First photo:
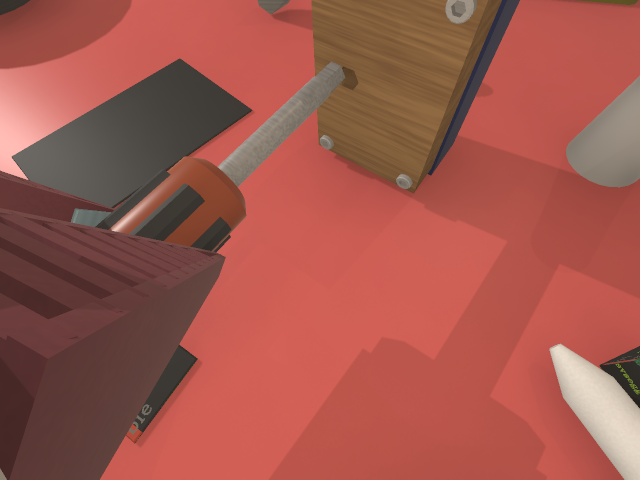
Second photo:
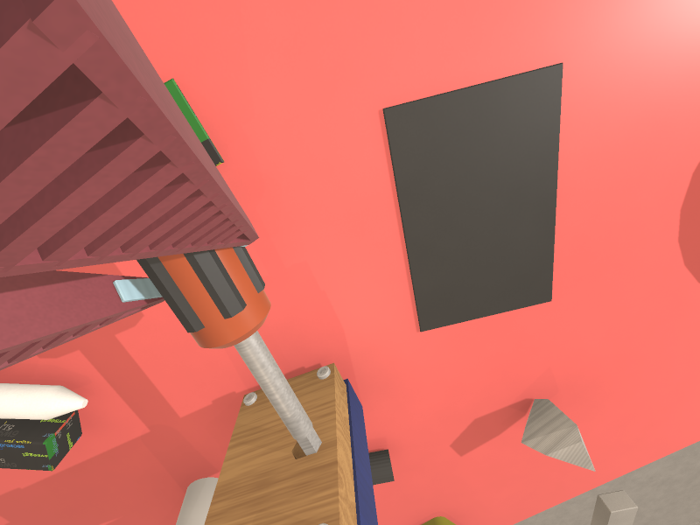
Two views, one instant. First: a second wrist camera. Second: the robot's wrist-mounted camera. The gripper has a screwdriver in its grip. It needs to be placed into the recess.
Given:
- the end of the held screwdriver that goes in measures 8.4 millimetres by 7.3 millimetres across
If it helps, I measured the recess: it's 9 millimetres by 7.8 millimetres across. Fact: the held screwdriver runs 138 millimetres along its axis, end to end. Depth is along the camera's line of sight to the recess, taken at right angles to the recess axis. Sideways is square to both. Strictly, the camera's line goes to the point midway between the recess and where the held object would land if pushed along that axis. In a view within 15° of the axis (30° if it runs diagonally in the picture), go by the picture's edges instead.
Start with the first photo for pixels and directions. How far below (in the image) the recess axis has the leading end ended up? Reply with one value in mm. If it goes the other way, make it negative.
-4.4
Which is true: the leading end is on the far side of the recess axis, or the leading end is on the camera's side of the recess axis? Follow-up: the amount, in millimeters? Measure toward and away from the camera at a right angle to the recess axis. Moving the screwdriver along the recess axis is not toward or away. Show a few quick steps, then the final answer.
The first photo: leading end at (336, 72), recess at (348, 78)
The second photo: leading end at (312, 446), recess at (301, 448)
Let g be the gap along the axis, d the offset away from the first photo's camera, and s the offset downward in the first photo
s ≈ -4.4 mm
In the first photo it looks 1.7 mm out along the axis: 0.72 g + 0.69 d + 0.02 s = 1.7
In the second photo it looks 3.6 mm across the axis (right is positive): 0.94 d - 0.34 s = 3.6
Solving: g = 0.3 mm, d = 2.2 mm
Answer: 2.2 mm to the far side
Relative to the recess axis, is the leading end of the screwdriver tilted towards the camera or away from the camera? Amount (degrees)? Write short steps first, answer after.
Leading end at (336, 72)
50 mm back along its center line: (244, 160)
If it were straight, that would be at (246, 160)
The difference has a component of 1.7 px away from the camera
At about 1.21 px/mm, that's 1.7 / 1.21 = 1.4 mm
Its tail end leans asin(1.4 / 50) = 2° that way, so its leading end points towards the camera
Answer: 2° towards
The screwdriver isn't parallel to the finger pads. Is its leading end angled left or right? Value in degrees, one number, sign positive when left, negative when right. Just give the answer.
-13
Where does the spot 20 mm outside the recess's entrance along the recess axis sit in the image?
(315, 111)
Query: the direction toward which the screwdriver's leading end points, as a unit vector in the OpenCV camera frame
[0.60, -0.73, 0.32]
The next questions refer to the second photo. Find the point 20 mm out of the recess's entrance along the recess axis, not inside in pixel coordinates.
(279, 416)
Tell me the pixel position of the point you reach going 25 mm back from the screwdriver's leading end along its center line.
(285, 403)
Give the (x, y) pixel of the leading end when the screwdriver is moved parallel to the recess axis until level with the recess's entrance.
(312, 446)
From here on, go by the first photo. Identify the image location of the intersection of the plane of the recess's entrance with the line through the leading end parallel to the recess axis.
(337, 71)
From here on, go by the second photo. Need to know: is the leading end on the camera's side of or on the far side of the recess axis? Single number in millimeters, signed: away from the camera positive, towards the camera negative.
-3.3
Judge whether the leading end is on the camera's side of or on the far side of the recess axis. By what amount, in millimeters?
3.3 mm to the camera's side
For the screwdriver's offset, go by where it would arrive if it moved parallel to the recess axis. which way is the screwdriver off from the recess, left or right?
right
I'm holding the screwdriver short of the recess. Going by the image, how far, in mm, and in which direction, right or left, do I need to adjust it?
3.7 mm, left
